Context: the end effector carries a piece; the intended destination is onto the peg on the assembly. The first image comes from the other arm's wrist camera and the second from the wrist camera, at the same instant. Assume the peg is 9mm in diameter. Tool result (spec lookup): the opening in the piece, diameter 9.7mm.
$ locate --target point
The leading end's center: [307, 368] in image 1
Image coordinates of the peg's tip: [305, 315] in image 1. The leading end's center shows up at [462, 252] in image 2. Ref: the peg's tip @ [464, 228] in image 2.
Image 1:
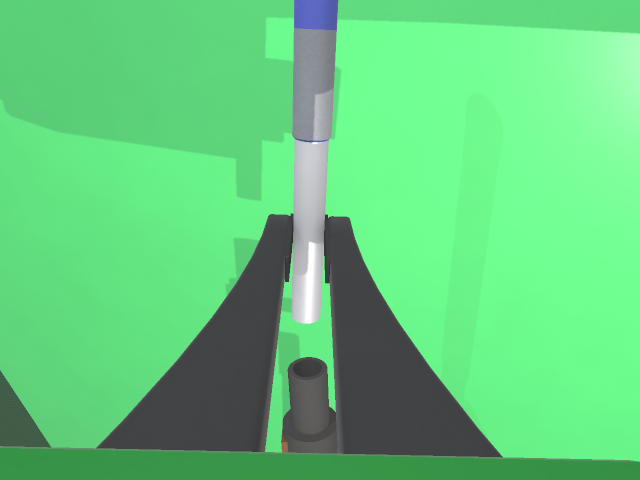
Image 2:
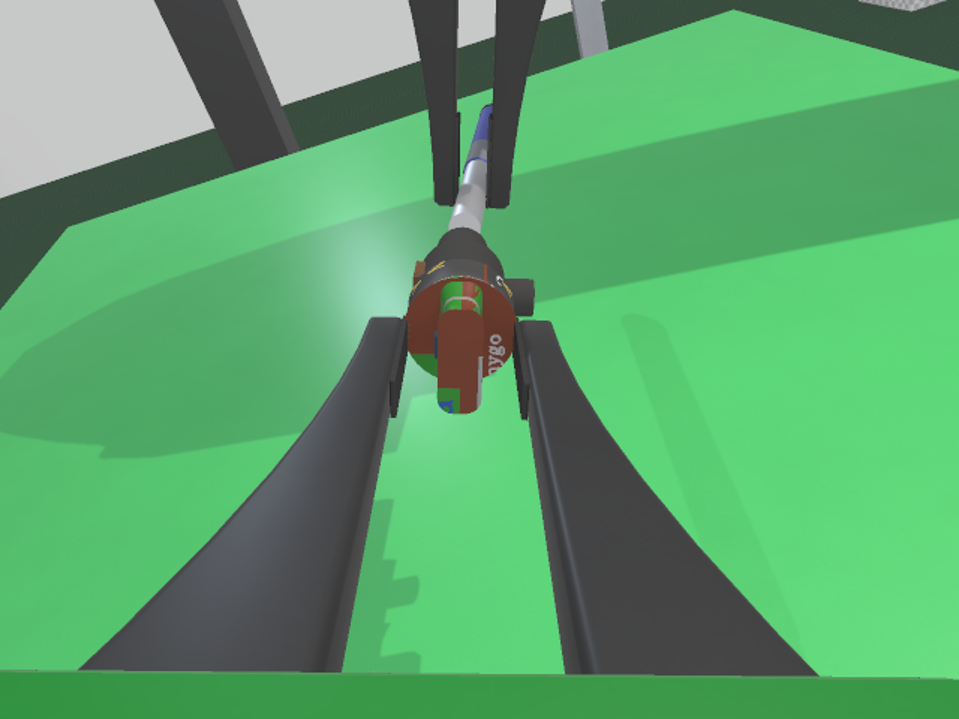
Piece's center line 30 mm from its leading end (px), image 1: [311, 439]
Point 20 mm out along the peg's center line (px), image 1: [304, 365]
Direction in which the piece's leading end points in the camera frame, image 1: [-0.04, -0.94, -0.35]
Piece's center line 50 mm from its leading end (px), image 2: [460, 328]
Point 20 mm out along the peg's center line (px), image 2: [458, 255]
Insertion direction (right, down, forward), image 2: [0.07, -0.50, 0.86]
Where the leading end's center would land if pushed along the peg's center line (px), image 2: [468, 225]
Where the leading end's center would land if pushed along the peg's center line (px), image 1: [309, 317]
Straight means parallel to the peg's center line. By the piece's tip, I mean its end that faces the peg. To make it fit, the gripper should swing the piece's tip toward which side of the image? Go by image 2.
Right
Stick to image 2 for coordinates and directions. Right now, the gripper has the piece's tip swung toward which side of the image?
Left
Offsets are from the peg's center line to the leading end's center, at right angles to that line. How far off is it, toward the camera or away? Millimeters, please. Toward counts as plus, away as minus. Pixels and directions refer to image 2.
+1.2 mm
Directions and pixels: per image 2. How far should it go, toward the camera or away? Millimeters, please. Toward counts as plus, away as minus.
-1.2 mm
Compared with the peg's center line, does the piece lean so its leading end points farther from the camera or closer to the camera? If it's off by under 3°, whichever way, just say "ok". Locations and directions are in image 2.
Farther
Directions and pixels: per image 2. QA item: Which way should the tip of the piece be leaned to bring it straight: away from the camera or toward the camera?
The tip should be leaned 6° toward the camera.
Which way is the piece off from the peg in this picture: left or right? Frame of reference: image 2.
right
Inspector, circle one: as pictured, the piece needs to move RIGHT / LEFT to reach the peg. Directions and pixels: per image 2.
Left
